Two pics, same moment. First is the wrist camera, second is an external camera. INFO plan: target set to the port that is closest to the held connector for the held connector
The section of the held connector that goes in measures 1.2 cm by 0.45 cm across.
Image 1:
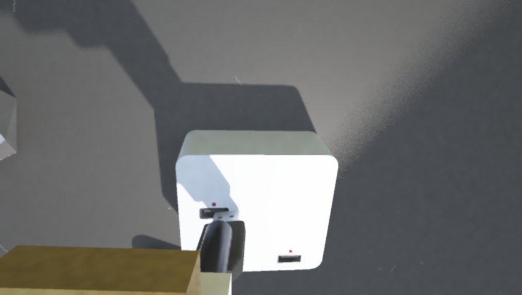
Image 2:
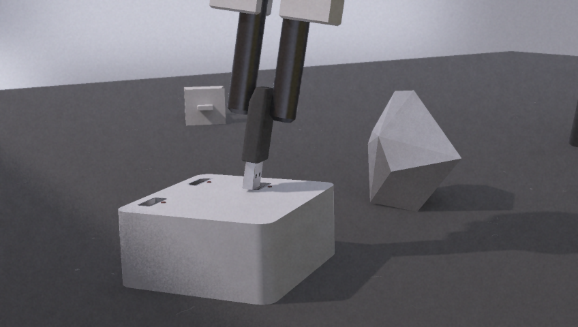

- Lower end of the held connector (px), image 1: (227, 215)
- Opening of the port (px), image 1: (214, 213)
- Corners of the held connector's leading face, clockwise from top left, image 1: (214, 212), (239, 209), (240, 218), (216, 220)
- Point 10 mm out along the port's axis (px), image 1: (213, 226)
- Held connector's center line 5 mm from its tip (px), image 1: (226, 220)
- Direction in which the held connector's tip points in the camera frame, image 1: [0.01, -0.27, 0.96]
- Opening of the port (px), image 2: (258, 186)
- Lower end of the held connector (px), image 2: (251, 187)
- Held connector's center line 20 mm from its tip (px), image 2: (257, 141)
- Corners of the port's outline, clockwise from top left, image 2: (247, 188), (259, 182), (269, 183), (257, 189)
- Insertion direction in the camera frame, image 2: [0.02, 0.98, 0.19]
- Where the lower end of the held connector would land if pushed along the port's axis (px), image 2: (251, 189)
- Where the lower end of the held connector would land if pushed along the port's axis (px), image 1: (227, 214)
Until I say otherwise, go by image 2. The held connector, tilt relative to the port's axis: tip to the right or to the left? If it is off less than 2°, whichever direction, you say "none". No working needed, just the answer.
Left
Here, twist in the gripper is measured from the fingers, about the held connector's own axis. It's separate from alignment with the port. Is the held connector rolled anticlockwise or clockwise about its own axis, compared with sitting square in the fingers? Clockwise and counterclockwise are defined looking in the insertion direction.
Anticlockwise
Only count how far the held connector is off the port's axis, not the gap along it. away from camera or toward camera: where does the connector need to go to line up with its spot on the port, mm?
away from camera, 5.6 mm
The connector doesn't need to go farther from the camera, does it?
Yes, it does.
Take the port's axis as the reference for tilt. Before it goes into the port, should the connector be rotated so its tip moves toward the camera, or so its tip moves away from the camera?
It should be rotated so its tip moves away from the camera.
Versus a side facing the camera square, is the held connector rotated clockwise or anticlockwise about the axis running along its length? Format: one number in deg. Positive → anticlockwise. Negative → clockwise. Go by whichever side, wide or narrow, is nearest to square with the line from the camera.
-15
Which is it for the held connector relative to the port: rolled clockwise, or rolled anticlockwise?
Anticlockwise
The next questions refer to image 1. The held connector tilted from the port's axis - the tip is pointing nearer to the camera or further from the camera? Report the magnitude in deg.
8° further
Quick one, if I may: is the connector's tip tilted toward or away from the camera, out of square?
Away
